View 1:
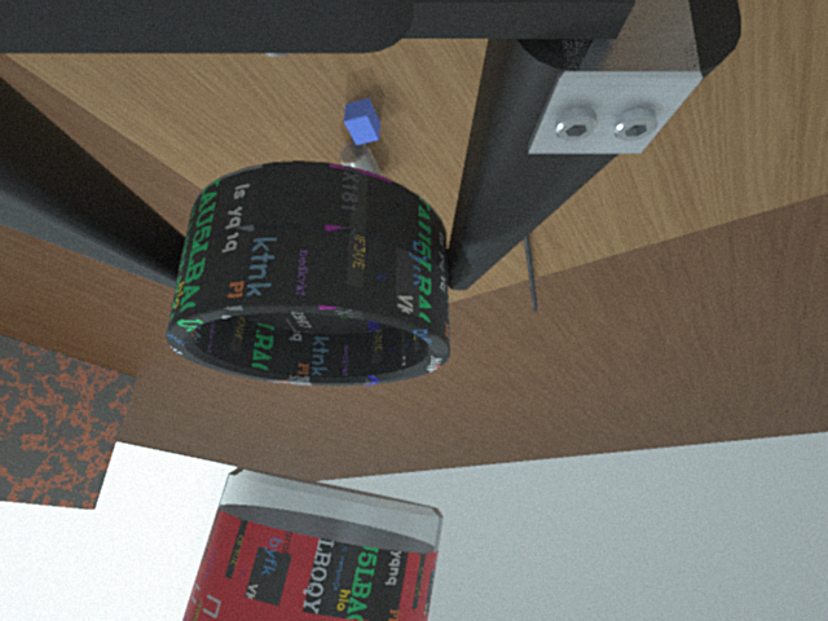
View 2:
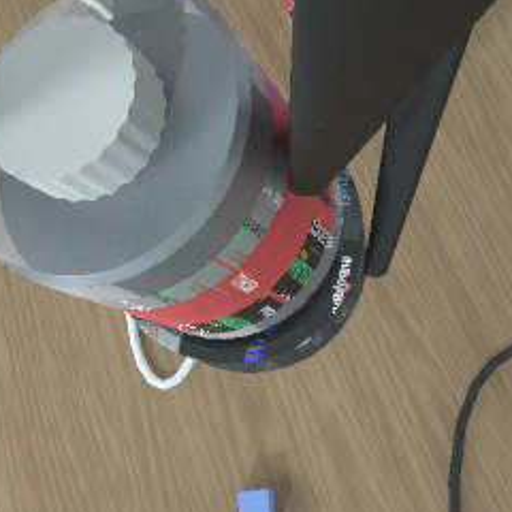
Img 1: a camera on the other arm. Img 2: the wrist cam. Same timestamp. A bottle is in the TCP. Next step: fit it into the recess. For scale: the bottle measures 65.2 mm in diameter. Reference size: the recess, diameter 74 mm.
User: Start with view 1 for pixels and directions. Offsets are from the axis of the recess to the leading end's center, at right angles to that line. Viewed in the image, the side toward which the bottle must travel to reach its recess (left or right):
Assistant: Left
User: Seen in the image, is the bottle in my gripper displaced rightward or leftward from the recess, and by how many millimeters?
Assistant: Rightward, 10 mm
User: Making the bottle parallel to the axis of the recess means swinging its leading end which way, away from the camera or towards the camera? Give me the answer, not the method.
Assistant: Away
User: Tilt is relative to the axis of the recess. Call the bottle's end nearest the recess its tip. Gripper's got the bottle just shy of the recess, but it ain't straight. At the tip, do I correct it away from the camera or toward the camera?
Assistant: Away
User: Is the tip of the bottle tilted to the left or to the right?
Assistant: The tip is tilted to the right.
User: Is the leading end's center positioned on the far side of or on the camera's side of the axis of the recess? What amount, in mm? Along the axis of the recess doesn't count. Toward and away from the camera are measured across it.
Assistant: 5 mm to the far side
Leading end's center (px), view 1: (339,487)
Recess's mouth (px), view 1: (315,356)
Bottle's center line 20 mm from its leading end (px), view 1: (322,560)
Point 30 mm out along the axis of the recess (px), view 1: (307,453)
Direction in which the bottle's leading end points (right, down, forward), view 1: [0.19, -0.92, 0.35]
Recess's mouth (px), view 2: (231,231)
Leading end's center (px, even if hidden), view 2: (231,223)
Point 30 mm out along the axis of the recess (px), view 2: (212,205)
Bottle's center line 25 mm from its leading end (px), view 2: (193,196)
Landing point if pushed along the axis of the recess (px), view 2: (254,254)
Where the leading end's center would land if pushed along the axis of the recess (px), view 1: (346,362)
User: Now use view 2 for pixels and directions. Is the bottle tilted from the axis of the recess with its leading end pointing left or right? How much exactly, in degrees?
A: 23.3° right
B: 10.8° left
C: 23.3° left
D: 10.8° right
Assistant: D
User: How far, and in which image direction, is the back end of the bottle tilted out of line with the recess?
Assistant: 10.8° to the left
